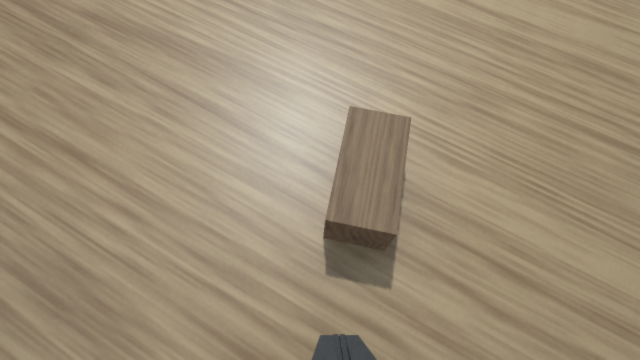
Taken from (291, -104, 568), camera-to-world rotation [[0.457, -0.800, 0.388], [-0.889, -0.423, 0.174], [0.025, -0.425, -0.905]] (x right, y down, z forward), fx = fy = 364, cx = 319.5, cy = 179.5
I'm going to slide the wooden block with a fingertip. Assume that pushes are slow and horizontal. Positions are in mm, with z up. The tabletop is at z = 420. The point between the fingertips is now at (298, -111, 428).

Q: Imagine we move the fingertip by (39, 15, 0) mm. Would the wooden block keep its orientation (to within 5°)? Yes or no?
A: Yes

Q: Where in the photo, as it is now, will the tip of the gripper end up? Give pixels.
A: (348, 229)
